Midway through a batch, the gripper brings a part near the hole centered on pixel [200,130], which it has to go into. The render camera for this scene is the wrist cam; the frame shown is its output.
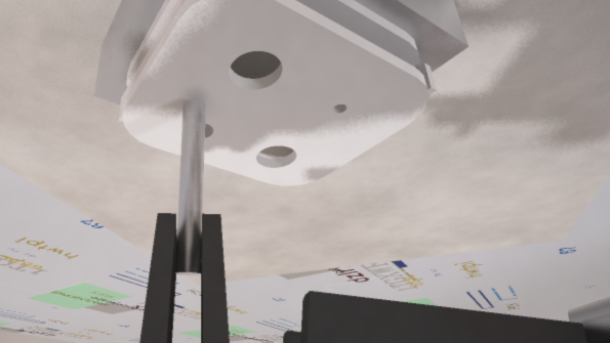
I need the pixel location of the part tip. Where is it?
(194, 105)

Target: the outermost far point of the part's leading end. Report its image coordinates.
(194, 111)

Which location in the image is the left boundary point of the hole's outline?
(187, 130)

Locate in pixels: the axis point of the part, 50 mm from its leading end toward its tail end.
(189, 246)

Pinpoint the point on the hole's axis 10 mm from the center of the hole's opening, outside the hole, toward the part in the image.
(200, 152)

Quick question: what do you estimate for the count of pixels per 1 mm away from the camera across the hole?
1.6

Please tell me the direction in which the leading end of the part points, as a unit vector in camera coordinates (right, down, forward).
[0.03, -0.97, 0.24]

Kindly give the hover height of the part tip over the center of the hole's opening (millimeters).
2.0 mm

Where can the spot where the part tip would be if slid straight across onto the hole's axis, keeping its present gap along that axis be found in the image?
(200, 135)

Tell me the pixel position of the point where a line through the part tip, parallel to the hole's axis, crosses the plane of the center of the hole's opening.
(194, 101)

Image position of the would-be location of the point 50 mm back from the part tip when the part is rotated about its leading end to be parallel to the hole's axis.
(190, 237)

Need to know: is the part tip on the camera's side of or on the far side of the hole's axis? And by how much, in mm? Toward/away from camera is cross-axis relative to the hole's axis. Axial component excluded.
Camera's side, 17.1 mm

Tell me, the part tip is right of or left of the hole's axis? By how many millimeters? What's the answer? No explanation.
Left, 2.6 mm

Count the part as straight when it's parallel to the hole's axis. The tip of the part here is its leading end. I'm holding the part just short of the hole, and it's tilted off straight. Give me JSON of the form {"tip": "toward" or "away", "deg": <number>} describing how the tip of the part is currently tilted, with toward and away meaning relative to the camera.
{"tip": "toward", "deg": 11}

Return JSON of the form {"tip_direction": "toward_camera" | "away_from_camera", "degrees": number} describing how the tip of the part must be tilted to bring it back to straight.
{"tip_direction": "away_from_camera", "degrees": 11}
